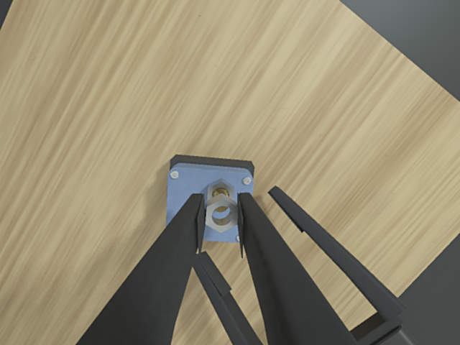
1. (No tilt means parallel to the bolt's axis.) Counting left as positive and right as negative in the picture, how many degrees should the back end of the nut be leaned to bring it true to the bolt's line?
8.0°

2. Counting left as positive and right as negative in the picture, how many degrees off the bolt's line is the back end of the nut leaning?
-8.0°
